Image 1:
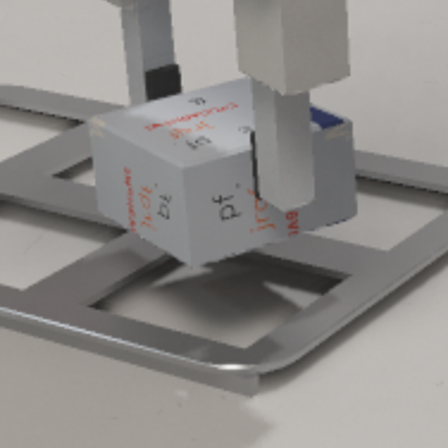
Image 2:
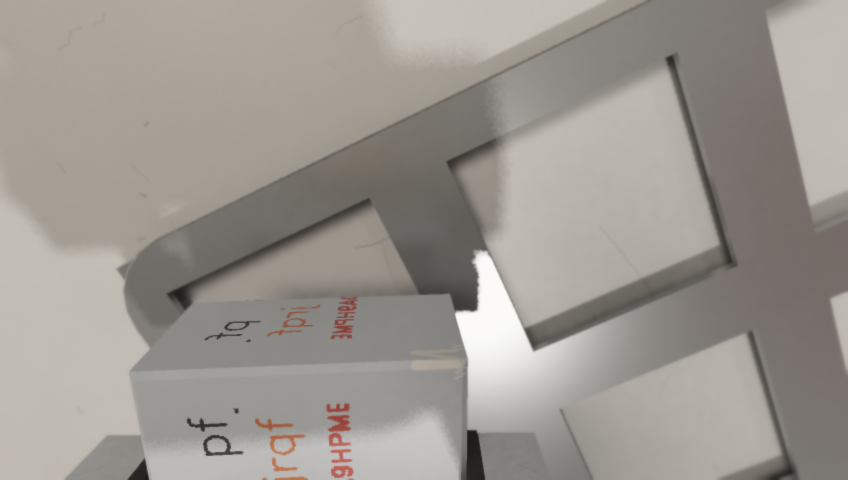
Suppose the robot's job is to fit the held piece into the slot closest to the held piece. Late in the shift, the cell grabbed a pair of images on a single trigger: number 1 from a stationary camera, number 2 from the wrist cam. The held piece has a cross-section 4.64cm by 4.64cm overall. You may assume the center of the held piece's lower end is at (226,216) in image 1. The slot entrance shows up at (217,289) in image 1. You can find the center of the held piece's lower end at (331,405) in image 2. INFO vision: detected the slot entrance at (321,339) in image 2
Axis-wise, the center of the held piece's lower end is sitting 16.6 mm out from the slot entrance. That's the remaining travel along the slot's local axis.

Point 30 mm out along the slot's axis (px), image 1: (213,174)
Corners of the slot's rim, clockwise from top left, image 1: (77,304), (193,237), (353,274), (245,348)
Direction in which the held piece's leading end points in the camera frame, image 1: [0.07, 0.92, 0.39]
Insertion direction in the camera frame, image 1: [0.03, 0.92, 0.40]
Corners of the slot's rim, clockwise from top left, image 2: (166,293), (369,197), (464,381), (281,458)
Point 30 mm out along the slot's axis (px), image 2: (294,427)
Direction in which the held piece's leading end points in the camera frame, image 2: [-0.06, -0.28, 0.96]
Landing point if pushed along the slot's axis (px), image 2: (341,360)
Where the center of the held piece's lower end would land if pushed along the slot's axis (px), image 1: (228,278)
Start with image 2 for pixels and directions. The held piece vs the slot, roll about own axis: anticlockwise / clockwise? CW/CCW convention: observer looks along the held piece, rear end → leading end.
Clockwise
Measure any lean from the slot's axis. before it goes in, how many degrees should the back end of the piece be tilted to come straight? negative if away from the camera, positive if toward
-3°
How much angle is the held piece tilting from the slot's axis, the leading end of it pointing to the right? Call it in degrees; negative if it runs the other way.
-1
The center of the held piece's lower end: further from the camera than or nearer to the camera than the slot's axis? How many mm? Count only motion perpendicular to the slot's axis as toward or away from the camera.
4.2 mm further
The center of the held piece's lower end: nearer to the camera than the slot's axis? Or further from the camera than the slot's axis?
Further
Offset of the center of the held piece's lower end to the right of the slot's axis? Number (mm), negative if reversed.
5.5
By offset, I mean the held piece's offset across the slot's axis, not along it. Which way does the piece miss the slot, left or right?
right
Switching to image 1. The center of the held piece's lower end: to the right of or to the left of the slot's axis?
Right
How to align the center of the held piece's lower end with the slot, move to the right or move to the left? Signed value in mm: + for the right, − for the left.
-2.8
